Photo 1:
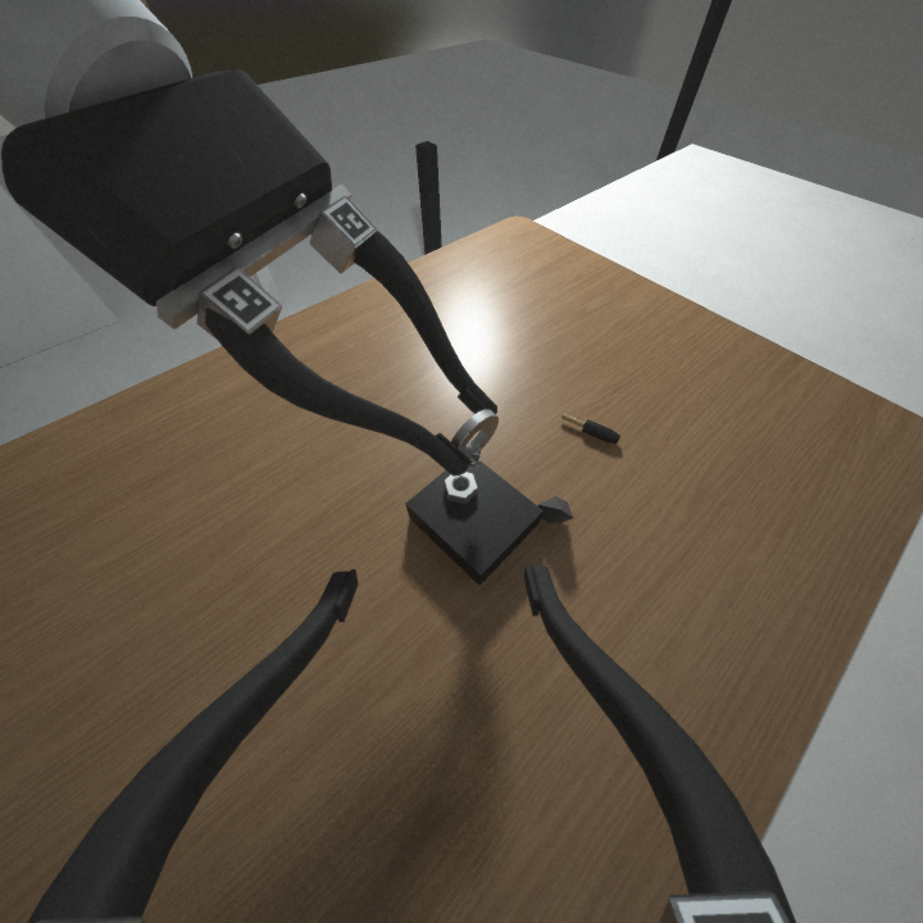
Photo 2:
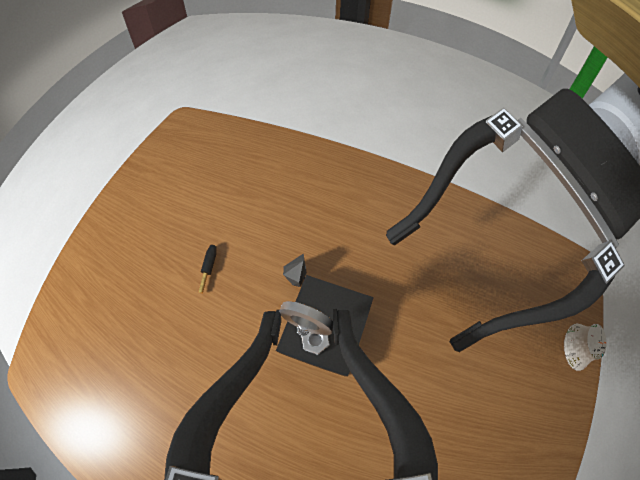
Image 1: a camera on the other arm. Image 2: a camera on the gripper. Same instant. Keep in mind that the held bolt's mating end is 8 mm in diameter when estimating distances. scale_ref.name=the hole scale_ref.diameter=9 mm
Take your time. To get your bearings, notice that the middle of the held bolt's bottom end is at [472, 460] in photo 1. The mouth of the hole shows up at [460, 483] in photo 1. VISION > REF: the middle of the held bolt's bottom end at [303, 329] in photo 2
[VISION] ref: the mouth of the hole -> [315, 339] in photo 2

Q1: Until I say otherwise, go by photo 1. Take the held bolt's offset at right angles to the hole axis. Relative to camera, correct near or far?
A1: Near

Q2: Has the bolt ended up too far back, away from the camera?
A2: Yes

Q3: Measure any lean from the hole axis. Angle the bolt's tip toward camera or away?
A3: toward

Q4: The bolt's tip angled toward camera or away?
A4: away
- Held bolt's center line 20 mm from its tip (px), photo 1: [473, 442]
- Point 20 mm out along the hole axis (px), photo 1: [460, 464]
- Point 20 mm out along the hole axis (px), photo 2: [314, 335]
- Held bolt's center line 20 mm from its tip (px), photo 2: [305, 321]
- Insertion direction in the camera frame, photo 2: [-0.03, 0.46, 0.89]
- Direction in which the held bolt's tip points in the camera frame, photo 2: [-0.15, 0.51, 0.85]
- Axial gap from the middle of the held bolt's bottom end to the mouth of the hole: 16.3 mm
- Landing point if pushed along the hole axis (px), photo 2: [304, 333]
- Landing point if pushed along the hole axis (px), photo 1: [472, 476]
